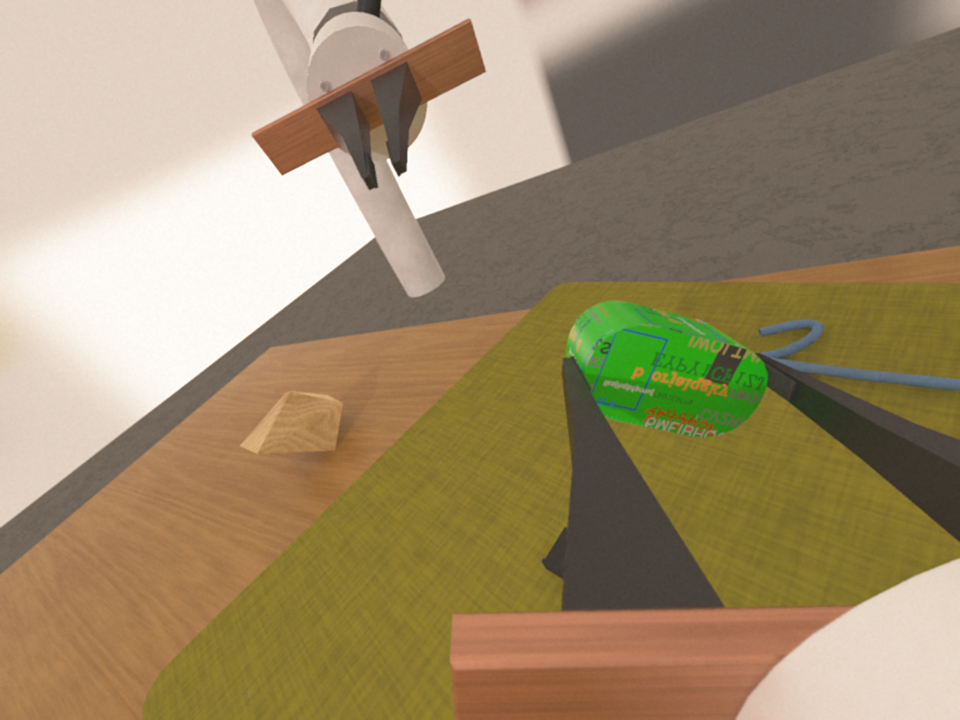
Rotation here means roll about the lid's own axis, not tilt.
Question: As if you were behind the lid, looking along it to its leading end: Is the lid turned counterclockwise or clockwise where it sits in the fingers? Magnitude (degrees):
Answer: 15 degrees clockwise

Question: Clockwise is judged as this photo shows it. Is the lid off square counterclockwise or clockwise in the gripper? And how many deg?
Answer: 15 degrees clockwise
